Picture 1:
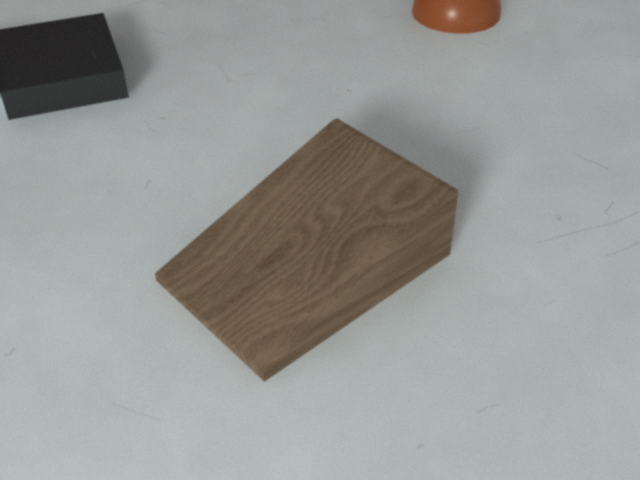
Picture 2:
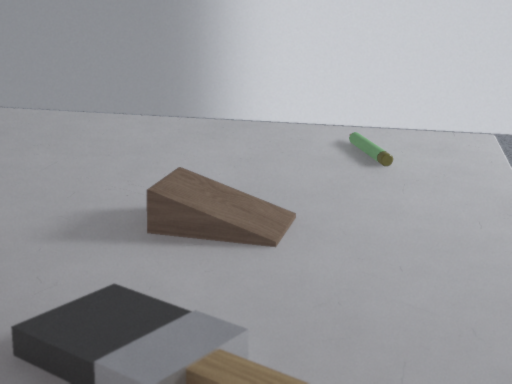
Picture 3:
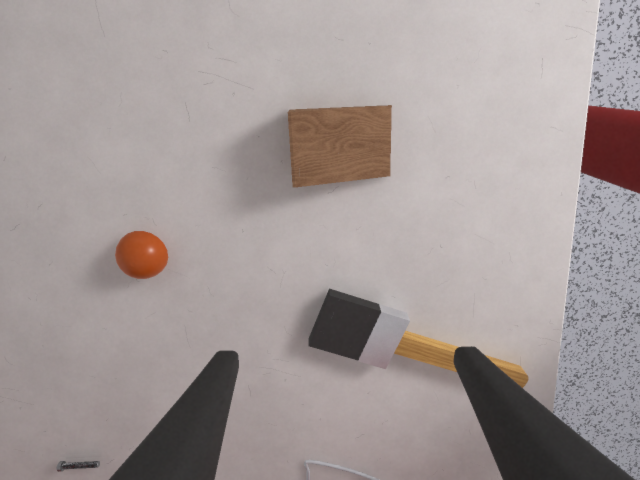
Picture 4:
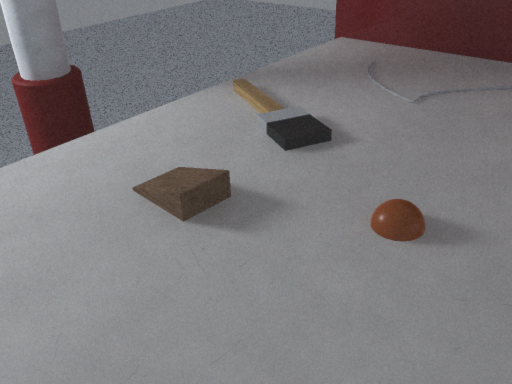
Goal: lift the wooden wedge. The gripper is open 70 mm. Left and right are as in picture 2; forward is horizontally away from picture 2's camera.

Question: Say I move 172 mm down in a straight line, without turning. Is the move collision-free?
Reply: Yes.
